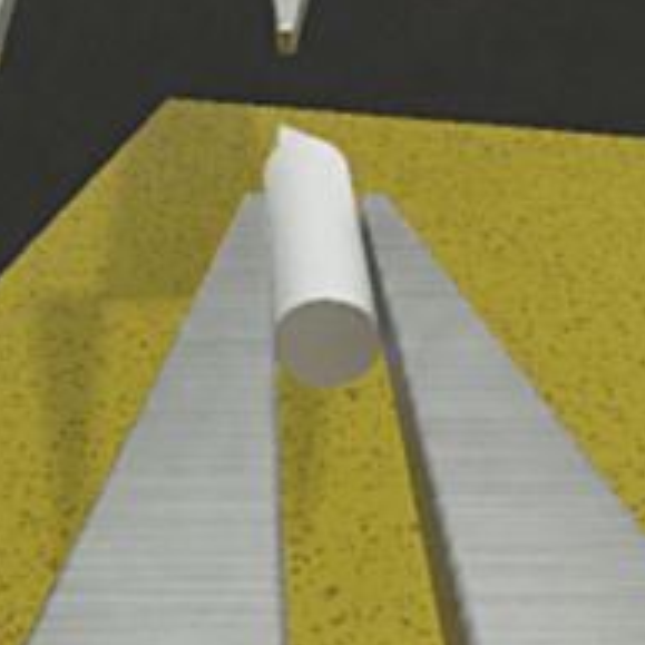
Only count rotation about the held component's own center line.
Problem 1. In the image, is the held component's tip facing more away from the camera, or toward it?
Away
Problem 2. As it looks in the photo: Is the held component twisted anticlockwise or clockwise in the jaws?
Clockwise
